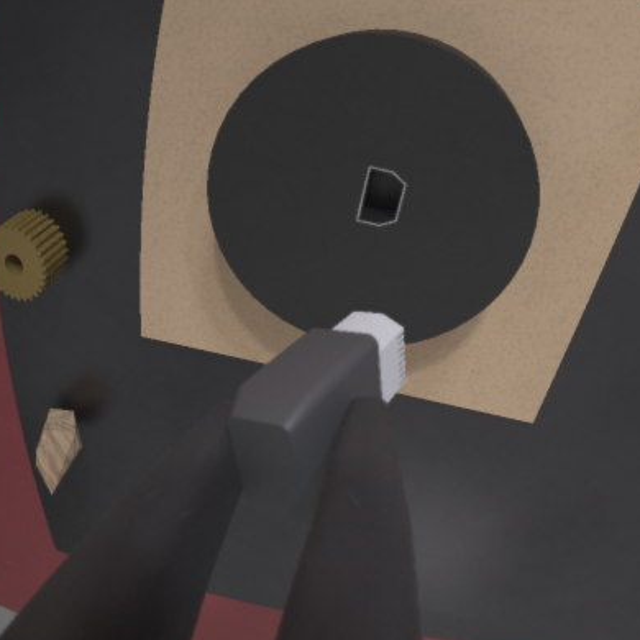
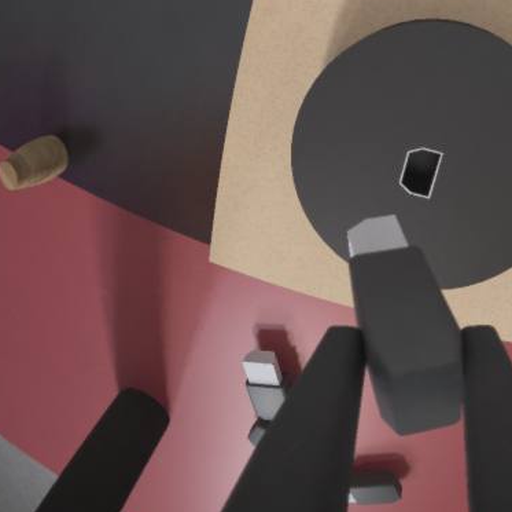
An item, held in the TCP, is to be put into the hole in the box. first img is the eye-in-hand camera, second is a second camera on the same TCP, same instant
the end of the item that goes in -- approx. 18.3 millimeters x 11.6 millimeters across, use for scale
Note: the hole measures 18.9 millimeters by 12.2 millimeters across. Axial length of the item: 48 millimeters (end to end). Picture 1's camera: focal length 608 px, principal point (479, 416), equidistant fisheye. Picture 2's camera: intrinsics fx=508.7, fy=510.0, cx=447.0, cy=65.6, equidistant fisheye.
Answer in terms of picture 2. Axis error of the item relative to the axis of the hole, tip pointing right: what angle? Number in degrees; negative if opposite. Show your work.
Tip at (373, 248)
30 mm back along its center line: (402, 334)
If it were straight, that would be at (355, 321)
The difference has a component of 48.5 px right
At about 5.22 px/mm, that's 48.5 / 5.22 = 9.3 mm
Its rear end leans asin(9.3 / 30) = 18° that way, so its tip points left
Answer: -18
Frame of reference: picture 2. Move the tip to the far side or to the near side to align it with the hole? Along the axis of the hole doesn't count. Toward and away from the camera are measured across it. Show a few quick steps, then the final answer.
Picture 2: tip at (373, 248), hole at (419, 171)
Picture 1: tip at (381, 351), hole at (381, 198)
Let g be the gap along the axis, d the offset away from picture 2's camera, and s the offset to the right in picture 2
s ≈ -9.9 mm
In picture 2 it looks 20.0 mm out along the axis: 0.34 g + 0.94 d + 0.07 s = 20.0
In picture 1 it looks 32.0 mm out along the axis: 0.33 g - 0.92 d + 0.19 s = 32.0
Solving: g = 81.7 mm, d = -7.5 mm
Answer: Far side
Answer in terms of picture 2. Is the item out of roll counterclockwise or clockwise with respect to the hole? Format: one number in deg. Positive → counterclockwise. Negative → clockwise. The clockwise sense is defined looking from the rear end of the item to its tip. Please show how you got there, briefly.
Across its tip, its midline runs from (349, 252) to (396, 245)
Matched to the hole, that would run from (350, 246) to (395, 251)
So it's rolled about 17° counterclockwise
Answer: 17
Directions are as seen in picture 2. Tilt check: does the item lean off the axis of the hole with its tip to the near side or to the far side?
Near side
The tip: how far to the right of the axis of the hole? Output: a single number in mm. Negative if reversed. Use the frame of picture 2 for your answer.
-9.9
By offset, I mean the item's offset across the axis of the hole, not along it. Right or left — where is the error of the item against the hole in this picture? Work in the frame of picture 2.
Left
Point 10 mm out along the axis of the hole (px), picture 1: (378, 208)
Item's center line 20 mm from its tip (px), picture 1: (341, 392)
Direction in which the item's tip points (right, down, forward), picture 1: [0.26, -0.49, 0.83]
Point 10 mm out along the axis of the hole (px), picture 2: (418, 180)
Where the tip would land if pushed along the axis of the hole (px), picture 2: (398, 150)
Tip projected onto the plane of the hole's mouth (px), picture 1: (408, 222)
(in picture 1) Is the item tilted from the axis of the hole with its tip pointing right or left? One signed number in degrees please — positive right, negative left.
18
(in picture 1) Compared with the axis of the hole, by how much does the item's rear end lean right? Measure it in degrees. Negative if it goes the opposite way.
-18
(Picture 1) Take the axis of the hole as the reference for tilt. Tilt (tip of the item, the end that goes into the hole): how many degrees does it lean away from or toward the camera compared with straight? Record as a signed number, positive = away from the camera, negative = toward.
2°
